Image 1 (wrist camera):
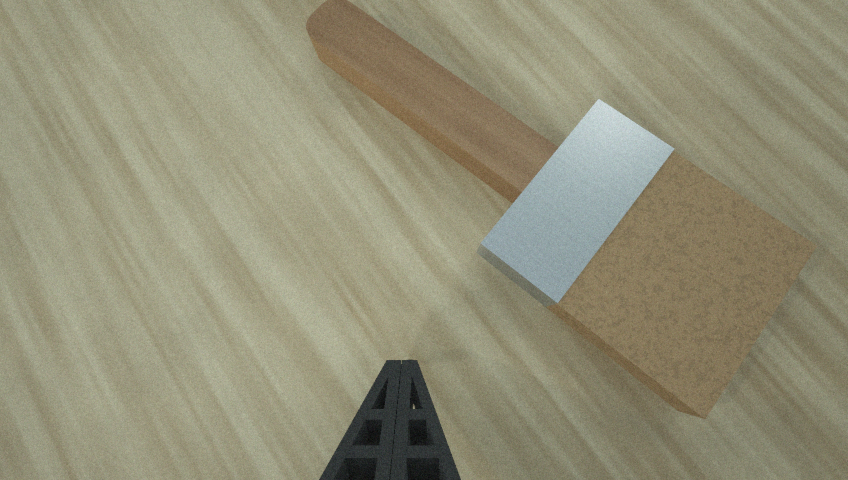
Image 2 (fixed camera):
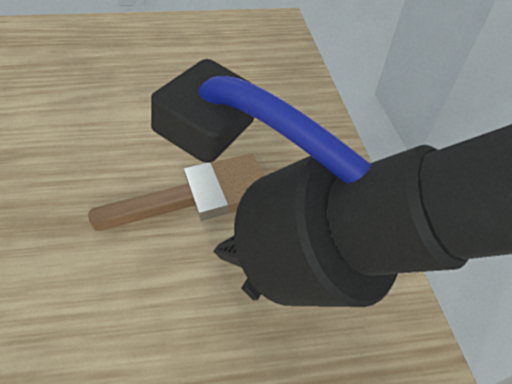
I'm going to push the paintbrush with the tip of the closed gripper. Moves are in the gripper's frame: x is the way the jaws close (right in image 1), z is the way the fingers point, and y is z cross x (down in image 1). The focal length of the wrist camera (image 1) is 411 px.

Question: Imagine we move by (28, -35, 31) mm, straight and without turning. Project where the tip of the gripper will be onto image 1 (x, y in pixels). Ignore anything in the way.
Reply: (495, 207)

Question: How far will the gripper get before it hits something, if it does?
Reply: About 37 mm
